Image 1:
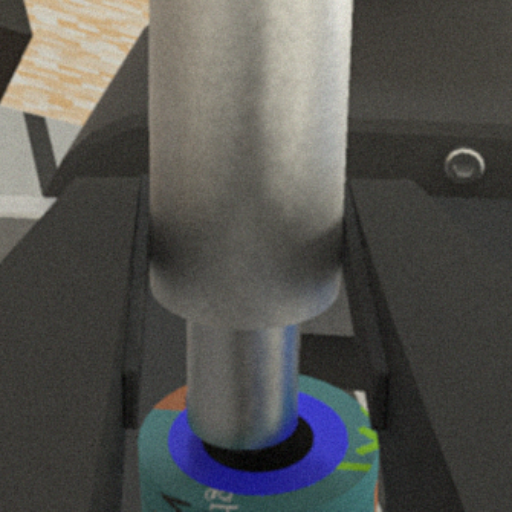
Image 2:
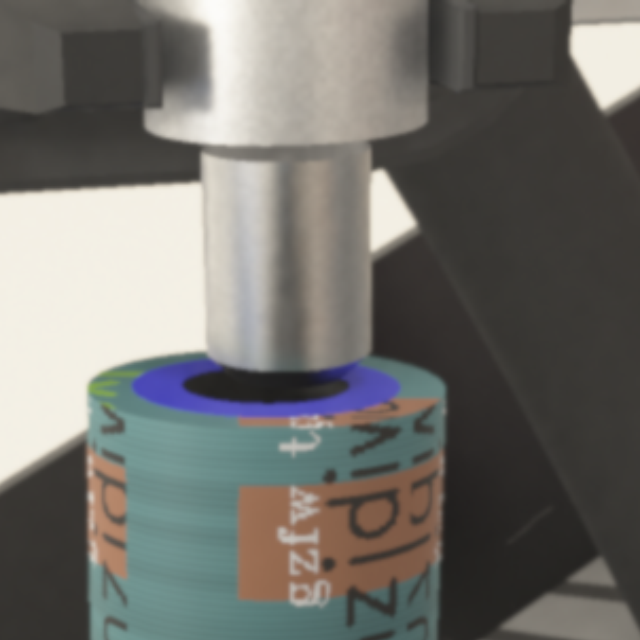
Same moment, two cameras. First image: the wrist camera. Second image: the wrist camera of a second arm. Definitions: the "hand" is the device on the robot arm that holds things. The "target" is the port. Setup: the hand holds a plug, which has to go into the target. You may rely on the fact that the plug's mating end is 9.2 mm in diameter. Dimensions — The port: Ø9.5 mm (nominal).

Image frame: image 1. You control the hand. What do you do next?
Tilt the plug's rear end 3 deg closer to the camera, pivoting on its tip. Shift the plug 1 mm right. Then push it straight in.
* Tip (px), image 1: (241, 432)
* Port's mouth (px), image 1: (257, 438)
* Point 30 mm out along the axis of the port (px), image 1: (252, 110)
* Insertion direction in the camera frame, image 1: [0.02, 0.92, 0.40]
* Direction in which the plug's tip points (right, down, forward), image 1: [-0.01, 0.93, 0.36]
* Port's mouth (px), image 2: (265, 385)
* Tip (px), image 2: (289, 373)
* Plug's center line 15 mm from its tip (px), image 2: (285, 102)
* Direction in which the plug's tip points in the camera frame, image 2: [0.03, 0.93, 0.36]
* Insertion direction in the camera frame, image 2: [0.00, 0.95, 0.31]
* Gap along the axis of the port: 1 mm
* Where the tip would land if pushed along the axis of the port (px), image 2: (288, 384)
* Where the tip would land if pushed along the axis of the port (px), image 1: (242, 438)

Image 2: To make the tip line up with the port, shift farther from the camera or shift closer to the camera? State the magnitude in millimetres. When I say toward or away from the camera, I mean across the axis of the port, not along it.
0 mm

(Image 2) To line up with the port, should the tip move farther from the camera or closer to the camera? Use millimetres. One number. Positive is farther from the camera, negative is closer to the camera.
0
